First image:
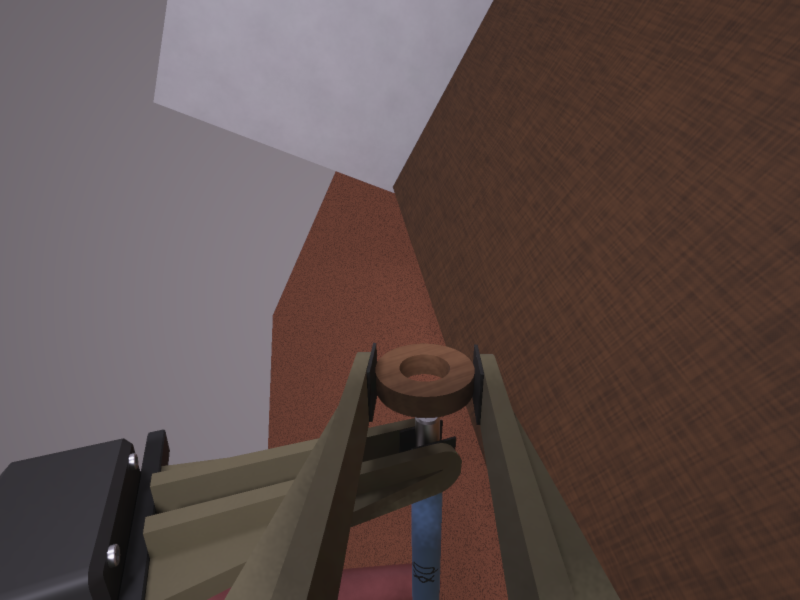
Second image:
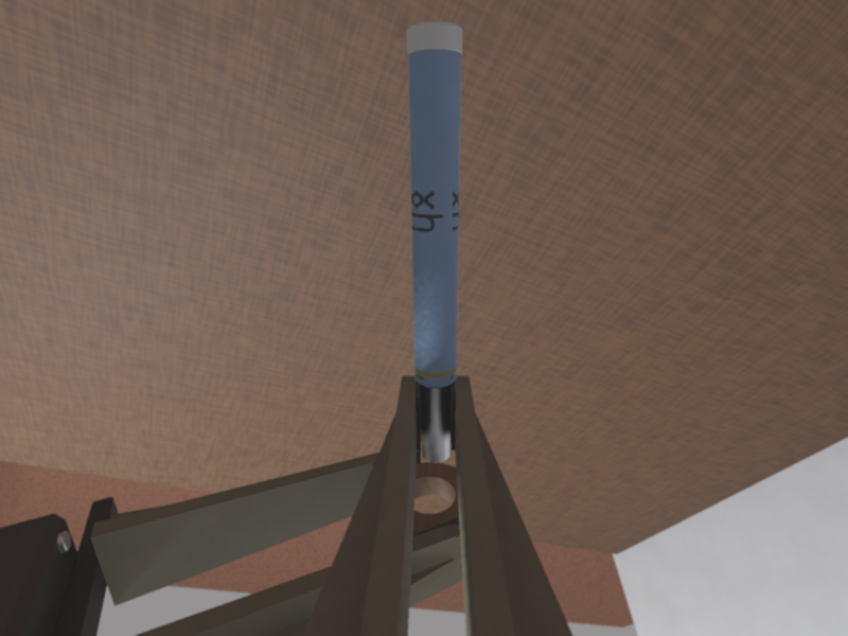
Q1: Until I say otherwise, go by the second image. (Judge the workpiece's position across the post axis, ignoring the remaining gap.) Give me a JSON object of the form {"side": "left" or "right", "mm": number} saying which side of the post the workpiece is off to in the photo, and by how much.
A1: {"side": "left", "mm": 2}

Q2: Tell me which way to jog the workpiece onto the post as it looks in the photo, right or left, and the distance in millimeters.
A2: Right, 2 millimeters

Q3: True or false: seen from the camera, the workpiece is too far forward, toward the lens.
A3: True

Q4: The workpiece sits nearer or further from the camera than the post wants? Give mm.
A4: Nearer, 2 mm.
